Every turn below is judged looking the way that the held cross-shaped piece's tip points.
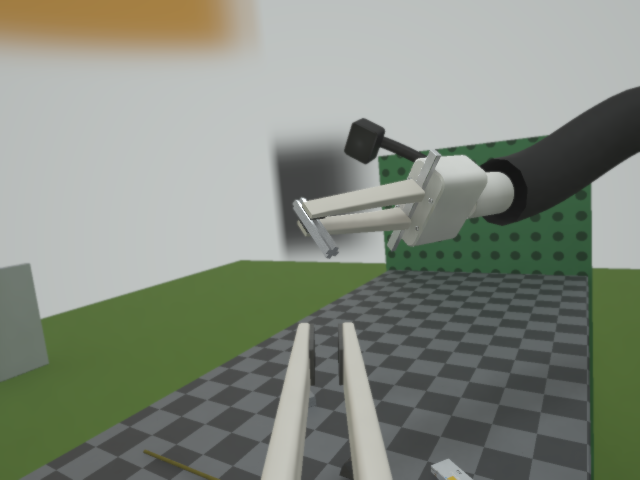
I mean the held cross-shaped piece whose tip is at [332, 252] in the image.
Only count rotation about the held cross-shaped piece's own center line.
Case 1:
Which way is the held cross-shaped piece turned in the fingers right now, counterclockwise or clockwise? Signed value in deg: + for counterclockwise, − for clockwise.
28
